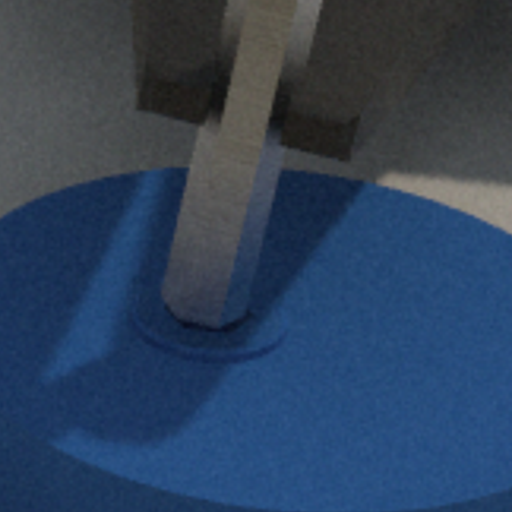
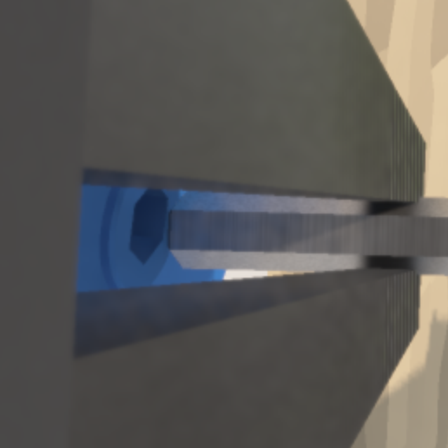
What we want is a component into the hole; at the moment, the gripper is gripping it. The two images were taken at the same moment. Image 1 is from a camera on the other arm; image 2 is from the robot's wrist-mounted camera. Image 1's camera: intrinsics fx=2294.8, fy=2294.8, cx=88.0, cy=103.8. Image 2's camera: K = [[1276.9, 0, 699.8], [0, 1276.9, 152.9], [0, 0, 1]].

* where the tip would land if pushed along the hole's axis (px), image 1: (199, 327)
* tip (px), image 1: (201, 309)

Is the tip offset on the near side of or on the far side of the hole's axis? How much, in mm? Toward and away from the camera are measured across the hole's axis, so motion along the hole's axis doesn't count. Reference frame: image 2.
far side, 3 mm

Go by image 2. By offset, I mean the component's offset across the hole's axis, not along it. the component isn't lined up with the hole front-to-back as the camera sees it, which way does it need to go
forward, toward the camera
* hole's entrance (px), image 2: (149, 222)
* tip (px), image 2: (180, 229)
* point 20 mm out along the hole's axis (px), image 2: (343, 251)

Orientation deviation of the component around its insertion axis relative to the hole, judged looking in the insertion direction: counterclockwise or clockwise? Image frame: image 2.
clockwise

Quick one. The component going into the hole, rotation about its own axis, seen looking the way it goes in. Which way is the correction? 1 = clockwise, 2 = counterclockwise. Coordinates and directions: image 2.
2
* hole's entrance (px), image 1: (209, 311)
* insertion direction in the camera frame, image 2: [-0.99, -0.15, 0.01]

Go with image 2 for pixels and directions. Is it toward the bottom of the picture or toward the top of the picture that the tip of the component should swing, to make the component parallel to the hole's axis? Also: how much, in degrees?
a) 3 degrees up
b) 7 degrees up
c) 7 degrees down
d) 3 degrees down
b
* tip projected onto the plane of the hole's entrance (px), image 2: (162, 226)
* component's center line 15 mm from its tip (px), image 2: (323, 233)
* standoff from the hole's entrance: 2 mm
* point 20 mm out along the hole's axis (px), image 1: (227, 123)

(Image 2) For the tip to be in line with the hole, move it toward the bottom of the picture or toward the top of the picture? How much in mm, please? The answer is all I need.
0 mm

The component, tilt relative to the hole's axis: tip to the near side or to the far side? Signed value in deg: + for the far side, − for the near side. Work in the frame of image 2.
1

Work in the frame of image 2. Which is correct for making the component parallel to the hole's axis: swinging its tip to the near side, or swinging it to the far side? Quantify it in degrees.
near side, 1 degree
